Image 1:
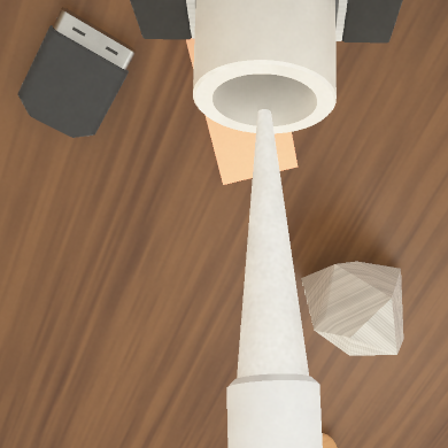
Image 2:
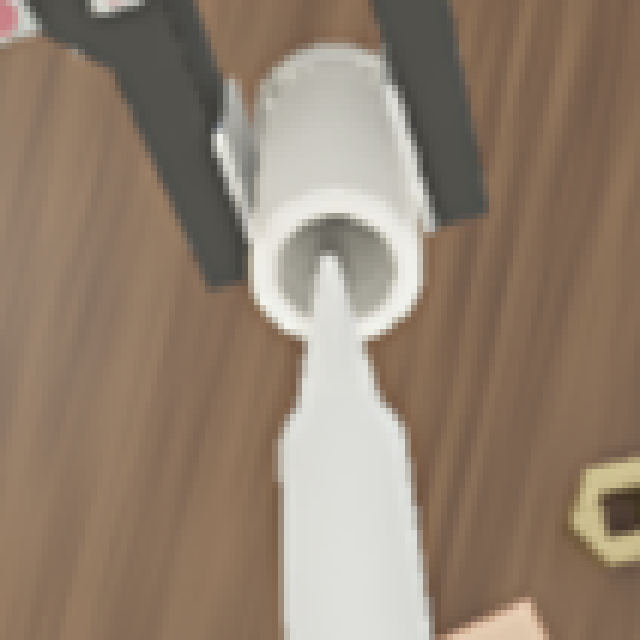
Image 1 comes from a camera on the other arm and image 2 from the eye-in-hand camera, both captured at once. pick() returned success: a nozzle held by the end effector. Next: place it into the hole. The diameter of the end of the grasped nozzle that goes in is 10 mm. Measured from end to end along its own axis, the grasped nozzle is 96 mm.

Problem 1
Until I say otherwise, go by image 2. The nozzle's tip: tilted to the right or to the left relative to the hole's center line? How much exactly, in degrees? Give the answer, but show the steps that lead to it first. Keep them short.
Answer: Tip at (328, 262)
50 mm back along its center line: (346, 496)
If it were straight, that would be at (328, 503)
The difference has a component of 18.3 px to the right
At about 9.99 px/mm, that's 18.3 / 9.99 = 1.8 mm
Its back end leans asin(1.8 / 50) = 2° that way, so its tip points to the left
=> 2 degrees left
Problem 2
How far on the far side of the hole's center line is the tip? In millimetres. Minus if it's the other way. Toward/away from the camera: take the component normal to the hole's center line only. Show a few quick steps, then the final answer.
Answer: Image 2: tip at (328, 262), hole at (335, 270)
Image 1: tip at (264, 112), hole at (265, 102)
Let g be the gap along the axis, d the offset away from image 2's camera, and s the offset to the right in image 2
s ≈ -1.0 mm
In image 2 it looks -1.1 mm out along the axis: 0.48 g + 0.88 d = -1.1
In image 1 it looks 1.5 mm out along the axis: 0.88 g + 0.46 d + 0.13 s = 1.5
Solving: g = 3.5 mm, d = -3.2 mm
=> -3.2
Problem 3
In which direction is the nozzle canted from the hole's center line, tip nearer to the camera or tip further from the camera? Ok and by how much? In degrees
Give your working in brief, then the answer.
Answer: Tip at (328, 262)
50 mm back along its center line: (346, 496)
If it were straight, that would be at (328, 503)
The difference has a component of 6.9 px nearer to the camera
At about 8.06 px/mm, that's 6.9 / 8.06 = 0.9 mm
Its back end leans asin(0.9 / 50) = 1° that way, so its tip points further from the camera
=> 1 degree further
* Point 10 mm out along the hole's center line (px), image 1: (264, 162)
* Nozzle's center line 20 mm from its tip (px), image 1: (268, 240)
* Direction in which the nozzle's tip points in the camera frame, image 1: [-0.04, -0.98, 0.20]
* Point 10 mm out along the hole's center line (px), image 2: (336, 310)
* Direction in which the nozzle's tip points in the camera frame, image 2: [-0.06, -0.60, 0.80]
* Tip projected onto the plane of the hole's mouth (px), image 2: (328, 249)
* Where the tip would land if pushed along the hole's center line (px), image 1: (264, 91)
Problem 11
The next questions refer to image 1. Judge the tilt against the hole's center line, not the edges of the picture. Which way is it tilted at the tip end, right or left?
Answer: left
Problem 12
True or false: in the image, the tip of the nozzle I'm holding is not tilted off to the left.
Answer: False
